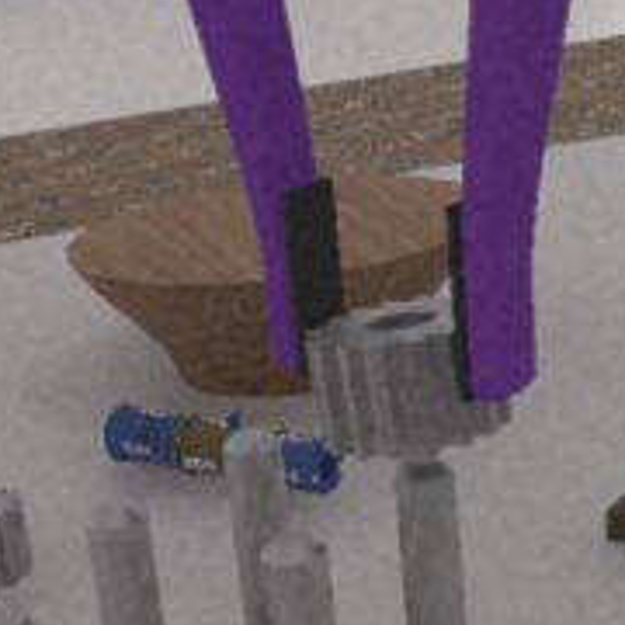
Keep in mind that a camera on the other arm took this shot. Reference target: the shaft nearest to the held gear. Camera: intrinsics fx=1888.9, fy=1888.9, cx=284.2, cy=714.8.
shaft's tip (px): (423,458)
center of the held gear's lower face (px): (417,429)
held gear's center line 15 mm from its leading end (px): (403,333)
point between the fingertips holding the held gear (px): (401,379)
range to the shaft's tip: 29.6 cm
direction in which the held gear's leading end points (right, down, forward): [0.18, 0.90, 0.40]
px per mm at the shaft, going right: 6.5
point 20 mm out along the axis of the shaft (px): (413,332)
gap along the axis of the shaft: 5.4 mm
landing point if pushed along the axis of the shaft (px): (420,462)
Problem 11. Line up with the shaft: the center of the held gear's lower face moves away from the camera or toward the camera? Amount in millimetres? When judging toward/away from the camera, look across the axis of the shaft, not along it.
away, 1.9 mm
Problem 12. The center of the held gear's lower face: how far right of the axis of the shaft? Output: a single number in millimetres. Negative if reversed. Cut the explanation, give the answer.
-0.5
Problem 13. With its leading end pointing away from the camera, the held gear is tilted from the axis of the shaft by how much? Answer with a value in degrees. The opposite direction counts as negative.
-3
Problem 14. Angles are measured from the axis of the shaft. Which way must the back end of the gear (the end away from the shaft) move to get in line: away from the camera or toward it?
Toward it
